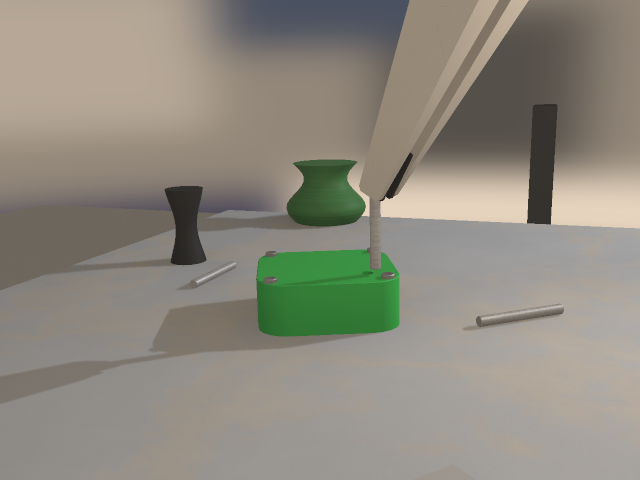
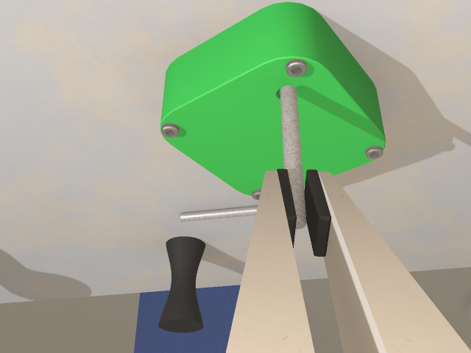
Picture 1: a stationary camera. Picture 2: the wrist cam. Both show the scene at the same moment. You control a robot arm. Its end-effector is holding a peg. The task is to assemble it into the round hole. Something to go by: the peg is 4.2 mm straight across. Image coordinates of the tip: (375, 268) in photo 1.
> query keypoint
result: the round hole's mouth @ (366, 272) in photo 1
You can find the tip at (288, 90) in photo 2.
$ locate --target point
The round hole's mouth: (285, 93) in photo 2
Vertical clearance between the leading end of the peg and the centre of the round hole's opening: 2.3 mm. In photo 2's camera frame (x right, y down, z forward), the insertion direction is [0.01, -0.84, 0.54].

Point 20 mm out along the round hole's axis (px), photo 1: (366, 222)
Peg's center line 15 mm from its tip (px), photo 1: (375, 230)
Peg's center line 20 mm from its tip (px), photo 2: (292, 155)
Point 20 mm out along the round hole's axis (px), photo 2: (289, 157)
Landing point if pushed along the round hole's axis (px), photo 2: (287, 83)
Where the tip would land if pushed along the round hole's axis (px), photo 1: (375, 274)
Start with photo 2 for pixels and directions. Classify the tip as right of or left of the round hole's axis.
Right
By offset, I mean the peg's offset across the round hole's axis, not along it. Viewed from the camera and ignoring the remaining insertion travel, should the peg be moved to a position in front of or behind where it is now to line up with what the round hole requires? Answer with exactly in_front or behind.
behind
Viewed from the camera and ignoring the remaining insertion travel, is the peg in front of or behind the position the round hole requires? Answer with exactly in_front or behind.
in_front
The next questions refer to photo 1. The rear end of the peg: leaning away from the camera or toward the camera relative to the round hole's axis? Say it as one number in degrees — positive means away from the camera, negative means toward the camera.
0
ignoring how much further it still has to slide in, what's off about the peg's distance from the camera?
it's too close
